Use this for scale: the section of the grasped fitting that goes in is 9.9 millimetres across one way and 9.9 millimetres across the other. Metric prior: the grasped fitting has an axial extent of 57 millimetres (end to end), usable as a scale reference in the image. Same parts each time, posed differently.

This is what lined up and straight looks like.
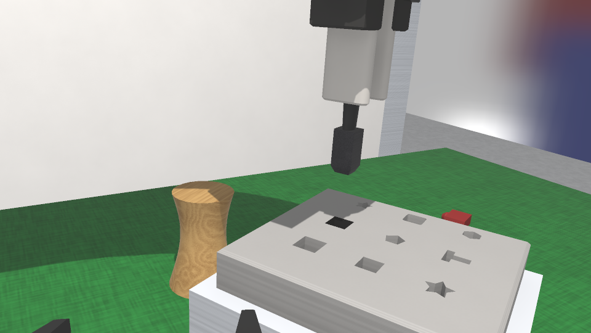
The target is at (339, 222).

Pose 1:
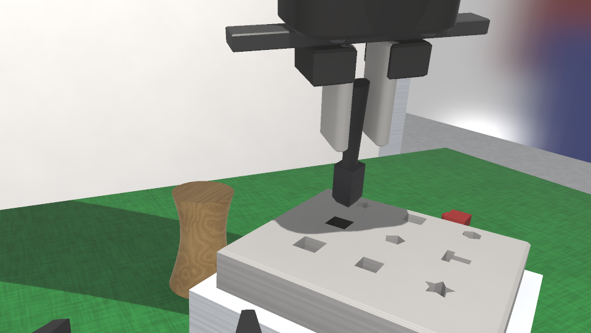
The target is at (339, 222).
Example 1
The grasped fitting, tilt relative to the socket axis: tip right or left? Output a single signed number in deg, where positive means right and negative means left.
1
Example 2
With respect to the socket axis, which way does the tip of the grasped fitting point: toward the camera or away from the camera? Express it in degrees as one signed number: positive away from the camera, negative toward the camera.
13
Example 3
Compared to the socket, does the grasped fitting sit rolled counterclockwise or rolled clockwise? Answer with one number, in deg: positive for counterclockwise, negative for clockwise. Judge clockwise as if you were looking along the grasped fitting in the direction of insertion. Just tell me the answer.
-9
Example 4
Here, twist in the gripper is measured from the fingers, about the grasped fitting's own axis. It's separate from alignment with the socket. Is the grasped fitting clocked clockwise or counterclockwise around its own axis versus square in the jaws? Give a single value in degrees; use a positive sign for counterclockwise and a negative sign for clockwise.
32
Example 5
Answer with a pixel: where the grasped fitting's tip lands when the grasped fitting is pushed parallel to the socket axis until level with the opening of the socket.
(344, 223)
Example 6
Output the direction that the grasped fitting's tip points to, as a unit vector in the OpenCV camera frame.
[-0.01, 0.86, 0.51]

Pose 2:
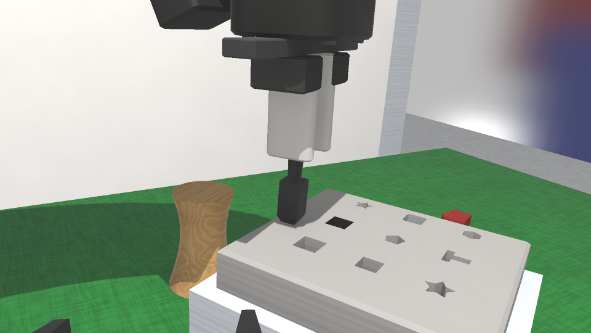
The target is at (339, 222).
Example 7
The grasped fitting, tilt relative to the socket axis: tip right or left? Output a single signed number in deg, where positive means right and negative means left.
-1
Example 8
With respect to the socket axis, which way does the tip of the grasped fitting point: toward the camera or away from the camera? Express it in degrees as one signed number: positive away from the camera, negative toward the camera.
1
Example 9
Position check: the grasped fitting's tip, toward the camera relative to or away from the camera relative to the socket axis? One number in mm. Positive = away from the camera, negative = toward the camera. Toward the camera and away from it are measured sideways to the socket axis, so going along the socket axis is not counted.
-6.0
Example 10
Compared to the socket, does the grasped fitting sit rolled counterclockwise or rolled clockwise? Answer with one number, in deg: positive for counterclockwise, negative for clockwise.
7
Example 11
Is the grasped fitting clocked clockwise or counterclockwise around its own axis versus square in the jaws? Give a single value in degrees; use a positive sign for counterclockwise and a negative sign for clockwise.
0
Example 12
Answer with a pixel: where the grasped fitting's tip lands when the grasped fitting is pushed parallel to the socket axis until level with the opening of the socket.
(290, 223)
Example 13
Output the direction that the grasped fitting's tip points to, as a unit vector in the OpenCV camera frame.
[-0.08, 0.94, 0.33]
